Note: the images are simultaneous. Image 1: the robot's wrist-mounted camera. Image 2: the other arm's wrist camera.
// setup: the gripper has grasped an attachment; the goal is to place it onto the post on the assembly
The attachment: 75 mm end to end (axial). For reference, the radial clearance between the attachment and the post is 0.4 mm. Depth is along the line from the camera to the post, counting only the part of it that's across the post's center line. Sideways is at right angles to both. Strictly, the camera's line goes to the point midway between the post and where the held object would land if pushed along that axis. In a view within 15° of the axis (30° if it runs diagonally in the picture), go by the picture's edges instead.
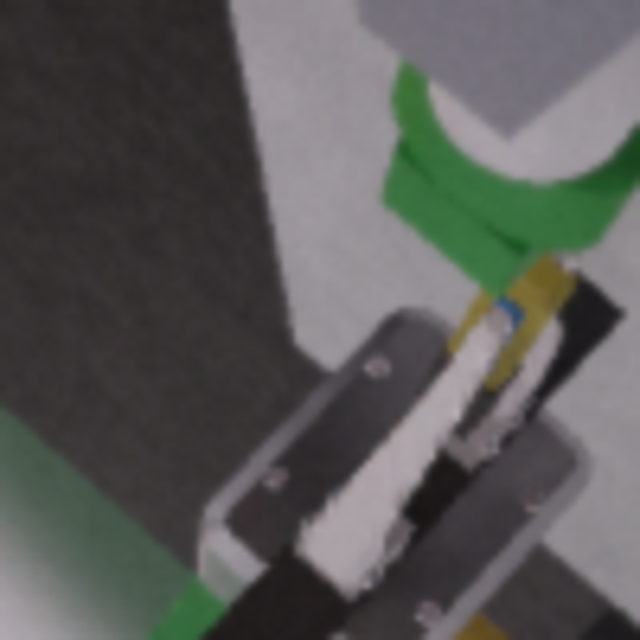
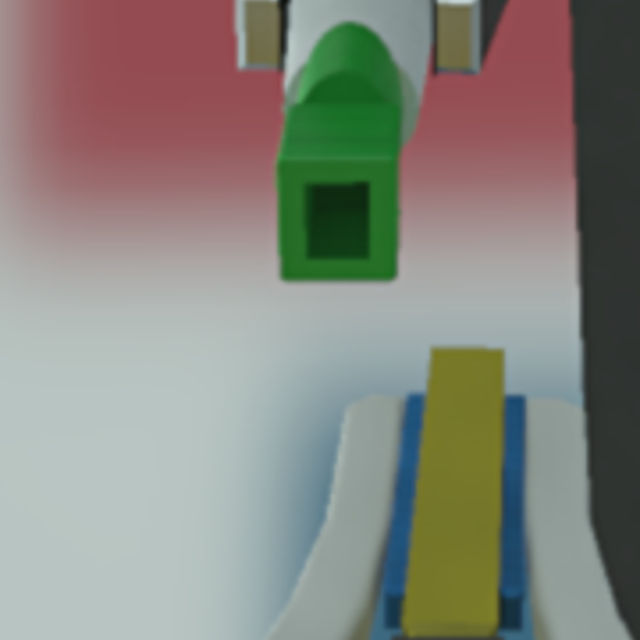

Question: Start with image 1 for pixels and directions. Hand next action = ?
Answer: Swing the attachment's tail end 3° away from the viewer, pivoting on its leading end. Shift the attachment 10.2 mm to the right and 16.4 mm away from the viewer. Then guide it straight on.
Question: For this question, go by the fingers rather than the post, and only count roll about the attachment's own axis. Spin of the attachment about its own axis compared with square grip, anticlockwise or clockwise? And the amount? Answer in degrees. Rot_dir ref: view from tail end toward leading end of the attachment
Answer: 0°
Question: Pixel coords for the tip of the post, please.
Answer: [537, 269]
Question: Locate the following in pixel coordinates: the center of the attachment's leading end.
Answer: [479, 206]
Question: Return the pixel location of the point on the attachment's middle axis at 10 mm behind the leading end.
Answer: [493, 174]
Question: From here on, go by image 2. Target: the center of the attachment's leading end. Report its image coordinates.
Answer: [337, 221]
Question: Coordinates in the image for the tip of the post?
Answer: [468, 382]
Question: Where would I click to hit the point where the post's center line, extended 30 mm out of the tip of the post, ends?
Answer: [477, 233]
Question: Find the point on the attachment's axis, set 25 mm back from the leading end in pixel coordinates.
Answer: [348, 132]
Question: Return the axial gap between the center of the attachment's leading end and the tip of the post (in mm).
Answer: 43.3
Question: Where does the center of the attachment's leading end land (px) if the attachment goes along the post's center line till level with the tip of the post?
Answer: [290, 430]
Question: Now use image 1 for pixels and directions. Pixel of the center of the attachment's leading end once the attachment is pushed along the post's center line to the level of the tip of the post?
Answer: [421, 327]
